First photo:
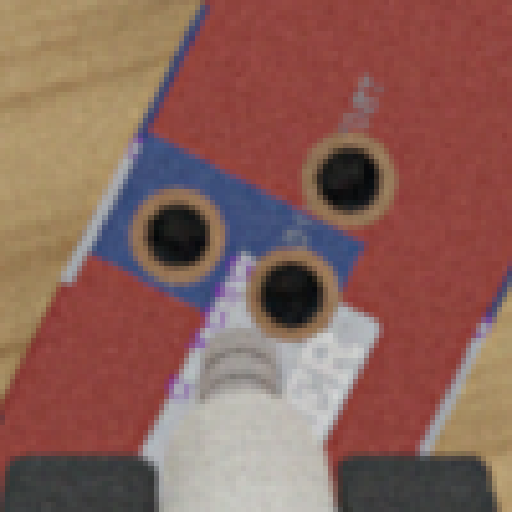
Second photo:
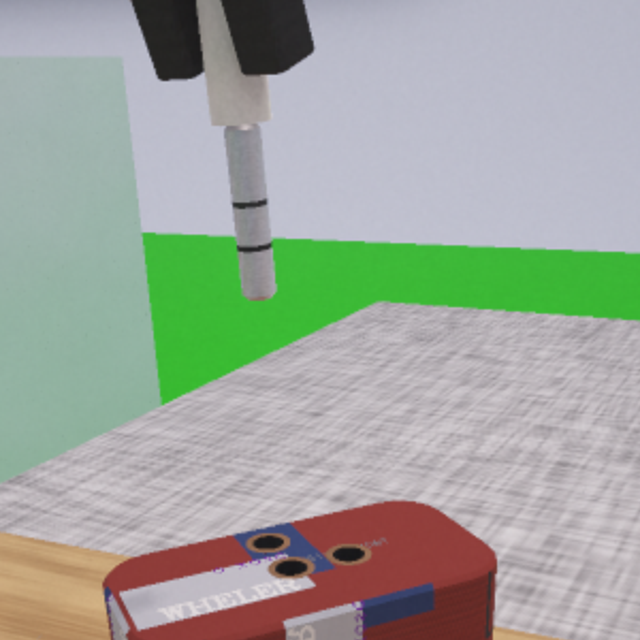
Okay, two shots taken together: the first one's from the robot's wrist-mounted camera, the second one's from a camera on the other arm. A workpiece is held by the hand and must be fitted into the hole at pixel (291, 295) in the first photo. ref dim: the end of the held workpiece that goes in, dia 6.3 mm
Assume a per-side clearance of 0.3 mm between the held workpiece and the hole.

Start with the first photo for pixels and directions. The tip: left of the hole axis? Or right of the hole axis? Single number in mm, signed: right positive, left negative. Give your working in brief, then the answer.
Tip at (239, 364), hole at (291, 295)
Gap along the axis ≈ 54.5 mm
Pushed straight in, it lands at (236, 279)
Its miss has a component of 54.9 px left
Scale that way ≈ 9.73 px/mm
Offset = 54.9 / 9.73 = 5.6 mm
So: -5.6

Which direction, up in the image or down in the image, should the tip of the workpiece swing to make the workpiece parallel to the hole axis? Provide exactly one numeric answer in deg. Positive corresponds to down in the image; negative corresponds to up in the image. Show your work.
Tip at (239, 364)
30 mm back along its center line: (244, 473)
If it were straight, that would be at (242, 440)
The difference has a component of 33.6 px down in the image
At about 16.08 px/mm, that's 33.6 / 16.08 = 2.1 mm
Its back end leans asin(2.1 / 30) = 4° that way, so its tip points up in the image
So: +4

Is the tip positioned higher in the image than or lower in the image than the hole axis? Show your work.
Tip at (239, 364), hole at (291, 295)
Gap along the axis ≈ 54.5 mm
Pushed straight in, it lands at (236, 279)
Its miss has a component of 15.4 px up in the image
Scale that way ≈ 9.89 px/mm
Offset = 15.4 / 9.89 = 1.6 mm
So: Higher
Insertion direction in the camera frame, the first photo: [0.03, 0.10, 0.99]
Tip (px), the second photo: (259, 297)
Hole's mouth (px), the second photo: (291, 568)
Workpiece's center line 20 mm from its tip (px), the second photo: (248, 184)
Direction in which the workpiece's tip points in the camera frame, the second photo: [0.08, 0.87, 0.49]
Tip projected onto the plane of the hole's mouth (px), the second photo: (275, 557)
